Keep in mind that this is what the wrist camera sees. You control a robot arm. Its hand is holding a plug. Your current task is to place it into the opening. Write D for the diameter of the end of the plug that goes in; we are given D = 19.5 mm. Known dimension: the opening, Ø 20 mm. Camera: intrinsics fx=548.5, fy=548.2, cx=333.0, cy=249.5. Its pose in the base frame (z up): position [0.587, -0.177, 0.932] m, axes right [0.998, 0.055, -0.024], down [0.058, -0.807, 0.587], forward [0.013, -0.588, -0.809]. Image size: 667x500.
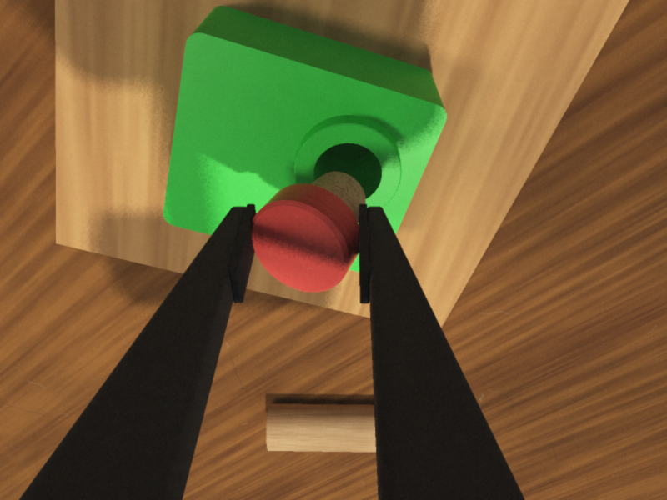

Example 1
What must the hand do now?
Swing the plug's back end 21° right, pivoting on its tip. Shift the plug 2.2 mm right and 5.1 mm towards the camera. Then push it straight in.

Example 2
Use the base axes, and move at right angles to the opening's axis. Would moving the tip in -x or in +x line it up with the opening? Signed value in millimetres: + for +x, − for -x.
1.9

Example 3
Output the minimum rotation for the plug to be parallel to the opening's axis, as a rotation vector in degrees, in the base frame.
[0, 21, 0]

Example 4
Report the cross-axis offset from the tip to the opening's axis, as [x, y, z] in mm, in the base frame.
[1.9, 5.2, 0.0]
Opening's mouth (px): (347, 174)
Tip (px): (339, 196)
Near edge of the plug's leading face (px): (340, 171)
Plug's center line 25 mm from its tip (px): (304, 240)
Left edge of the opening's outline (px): (313, 174)
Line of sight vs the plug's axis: 36°
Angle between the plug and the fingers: 21°
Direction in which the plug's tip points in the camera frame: [0.37, -0.53, 0.76]
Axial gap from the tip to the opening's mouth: 3.9 mm
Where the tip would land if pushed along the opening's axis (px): (340, 189)
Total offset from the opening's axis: 5.5 mm
